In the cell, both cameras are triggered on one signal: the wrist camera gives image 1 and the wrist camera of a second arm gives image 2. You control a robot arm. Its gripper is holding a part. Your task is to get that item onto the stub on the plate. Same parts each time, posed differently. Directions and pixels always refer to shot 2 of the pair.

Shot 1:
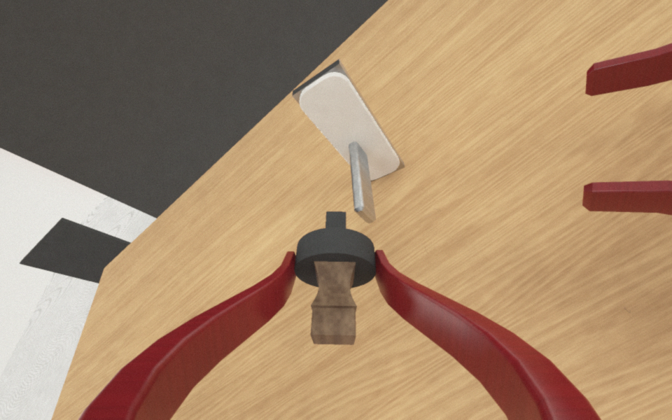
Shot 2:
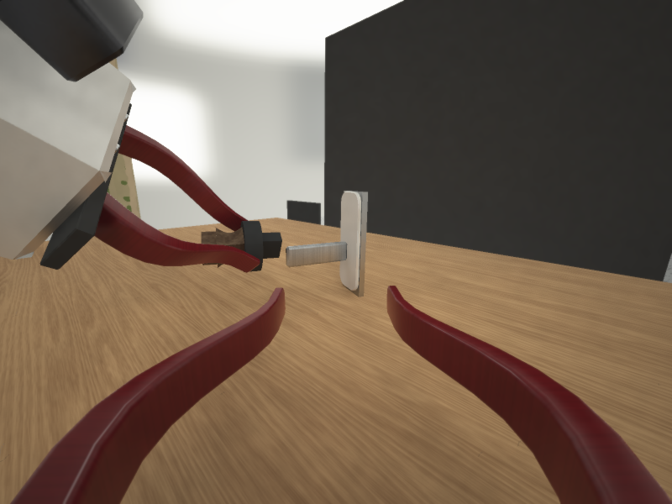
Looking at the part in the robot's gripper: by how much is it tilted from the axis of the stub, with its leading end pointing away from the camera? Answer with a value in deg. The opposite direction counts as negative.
-1
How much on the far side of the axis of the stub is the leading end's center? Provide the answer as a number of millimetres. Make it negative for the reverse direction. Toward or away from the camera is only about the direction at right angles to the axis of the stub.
12.7
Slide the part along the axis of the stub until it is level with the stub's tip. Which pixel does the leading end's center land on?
(281, 245)

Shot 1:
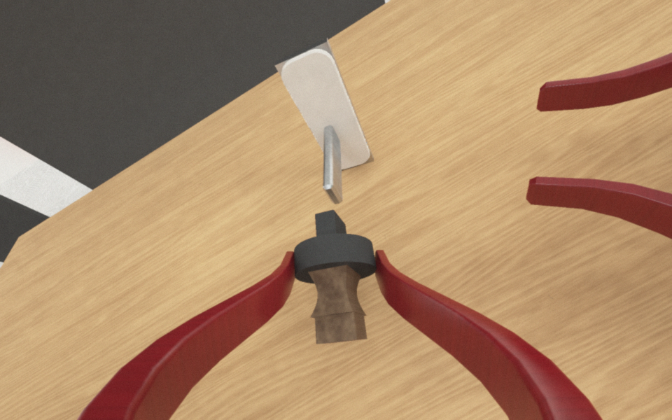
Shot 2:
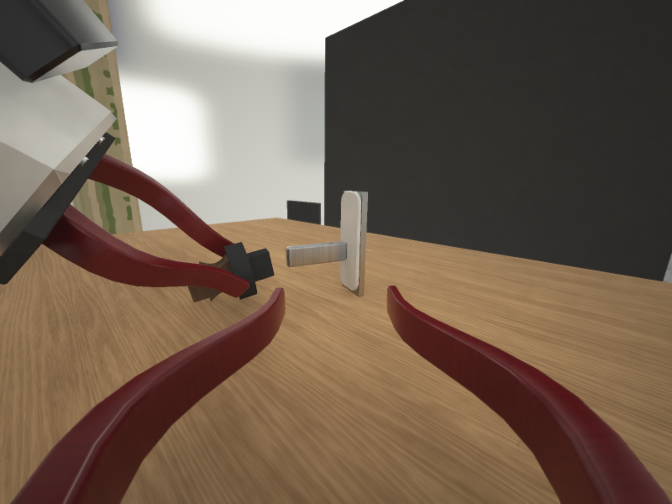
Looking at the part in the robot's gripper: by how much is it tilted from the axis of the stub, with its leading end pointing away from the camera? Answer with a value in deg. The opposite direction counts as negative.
-2
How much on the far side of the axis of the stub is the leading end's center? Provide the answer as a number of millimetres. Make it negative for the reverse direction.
3.5
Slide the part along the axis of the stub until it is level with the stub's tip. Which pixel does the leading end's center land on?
(285, 260)

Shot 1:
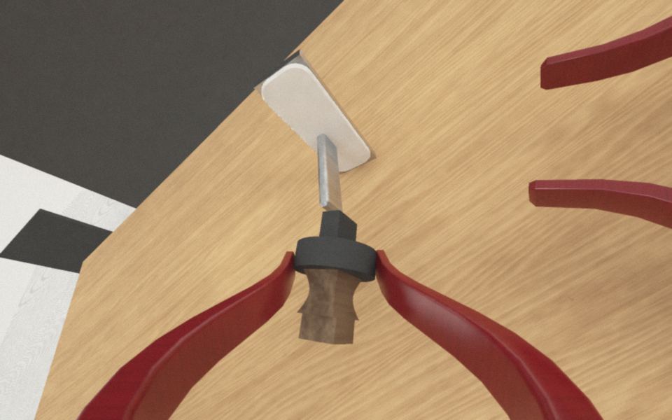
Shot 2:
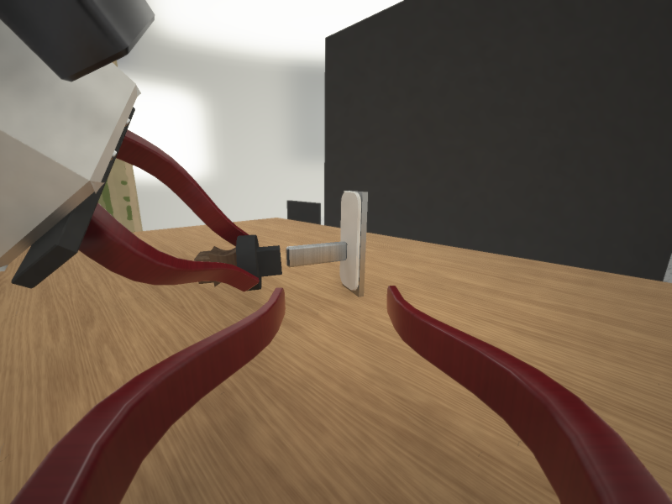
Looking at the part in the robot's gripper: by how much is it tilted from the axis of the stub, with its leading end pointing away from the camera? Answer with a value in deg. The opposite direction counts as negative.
-14
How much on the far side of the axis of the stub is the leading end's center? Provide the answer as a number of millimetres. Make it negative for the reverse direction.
-5.0
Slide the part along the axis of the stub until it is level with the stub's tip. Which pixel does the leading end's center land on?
(288, 259)

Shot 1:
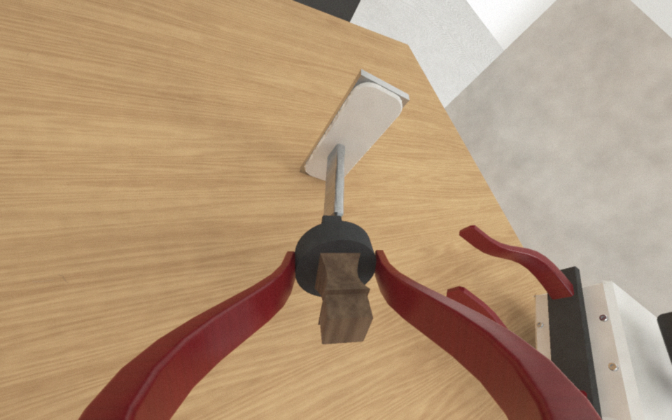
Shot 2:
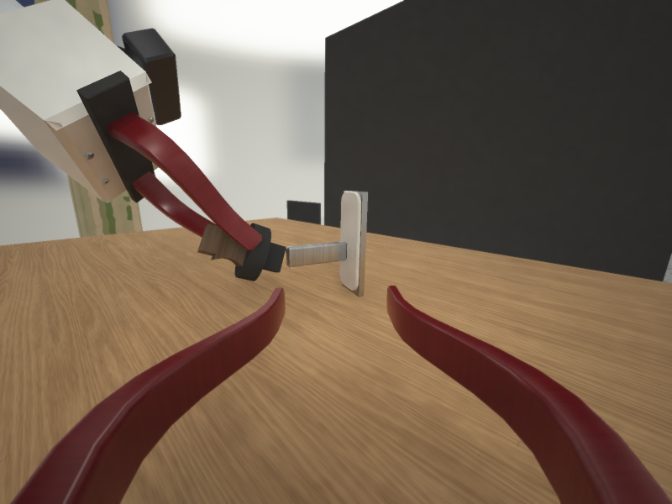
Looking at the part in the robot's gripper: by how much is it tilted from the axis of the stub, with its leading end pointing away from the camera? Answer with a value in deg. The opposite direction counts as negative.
6
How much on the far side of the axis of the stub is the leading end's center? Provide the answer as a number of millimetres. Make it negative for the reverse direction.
1.5
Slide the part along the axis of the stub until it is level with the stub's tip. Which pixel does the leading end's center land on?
(286, 259)

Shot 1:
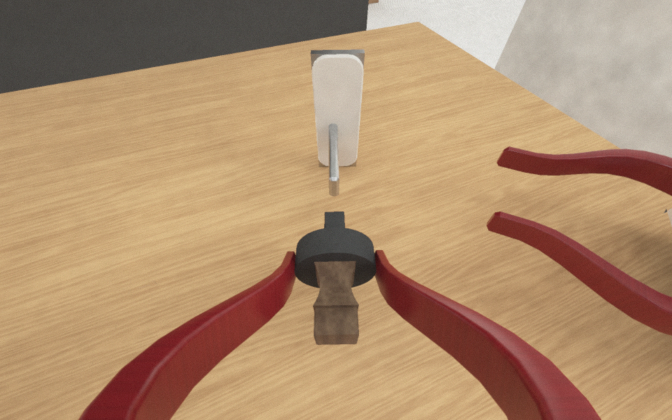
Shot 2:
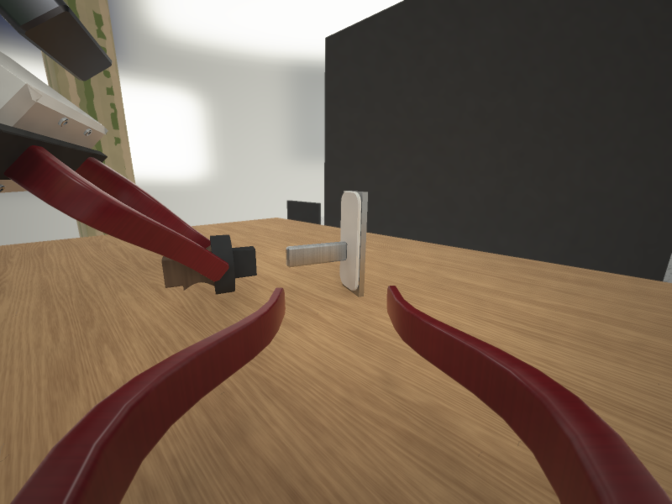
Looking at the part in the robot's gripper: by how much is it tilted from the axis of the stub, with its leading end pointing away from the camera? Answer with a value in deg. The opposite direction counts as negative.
0
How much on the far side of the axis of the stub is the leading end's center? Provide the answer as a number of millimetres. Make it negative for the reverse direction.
0.0
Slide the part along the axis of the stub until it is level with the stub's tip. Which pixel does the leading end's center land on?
(286, 257)
